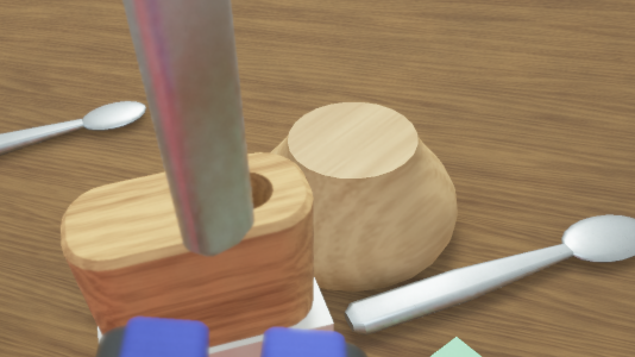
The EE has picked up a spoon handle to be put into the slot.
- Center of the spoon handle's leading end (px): x=221, y=243
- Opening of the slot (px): x=225, y=194
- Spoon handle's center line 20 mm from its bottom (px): x=208, y=169
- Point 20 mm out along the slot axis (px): x=214, y=121
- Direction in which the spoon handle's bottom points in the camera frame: [0.09, 0.65, 0.76]
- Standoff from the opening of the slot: 0.1 mm
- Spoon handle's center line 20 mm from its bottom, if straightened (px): x=208, y=169
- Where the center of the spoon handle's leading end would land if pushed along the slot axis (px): x=221, y=243
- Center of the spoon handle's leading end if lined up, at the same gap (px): x=225, y=194
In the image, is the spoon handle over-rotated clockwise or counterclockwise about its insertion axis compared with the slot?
counterclockwise
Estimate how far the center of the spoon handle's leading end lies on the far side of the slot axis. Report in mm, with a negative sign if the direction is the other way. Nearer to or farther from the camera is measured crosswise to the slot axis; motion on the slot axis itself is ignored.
-16.0
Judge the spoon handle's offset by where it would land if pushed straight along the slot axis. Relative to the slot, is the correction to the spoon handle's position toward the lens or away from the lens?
Away from the lens
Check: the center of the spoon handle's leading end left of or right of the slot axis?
Left
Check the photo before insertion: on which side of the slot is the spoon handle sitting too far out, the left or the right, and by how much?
The left, 2.8 mm
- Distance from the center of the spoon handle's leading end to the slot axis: 16.2 mm
